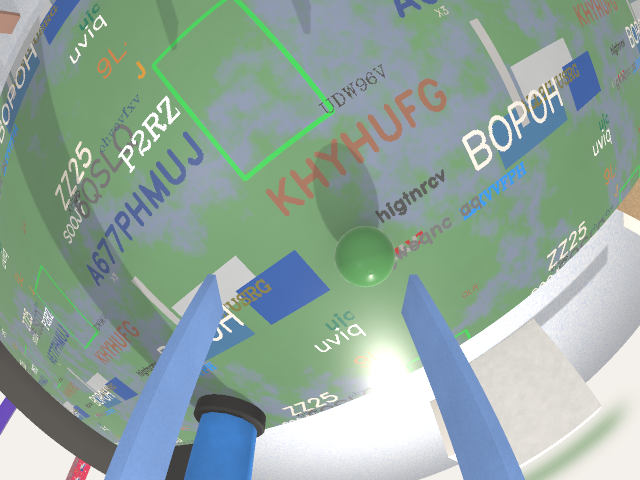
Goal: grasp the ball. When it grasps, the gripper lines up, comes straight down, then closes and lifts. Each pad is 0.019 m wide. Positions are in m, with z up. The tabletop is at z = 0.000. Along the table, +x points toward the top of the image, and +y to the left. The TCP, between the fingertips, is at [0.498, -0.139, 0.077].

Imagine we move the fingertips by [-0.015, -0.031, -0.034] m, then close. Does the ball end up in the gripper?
No

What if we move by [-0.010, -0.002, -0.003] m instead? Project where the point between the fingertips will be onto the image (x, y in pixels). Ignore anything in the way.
[317, 311]

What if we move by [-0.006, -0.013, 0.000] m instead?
[345, 307]

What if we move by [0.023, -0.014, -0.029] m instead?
[342, 215]

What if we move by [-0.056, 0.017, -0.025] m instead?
[284, 346]
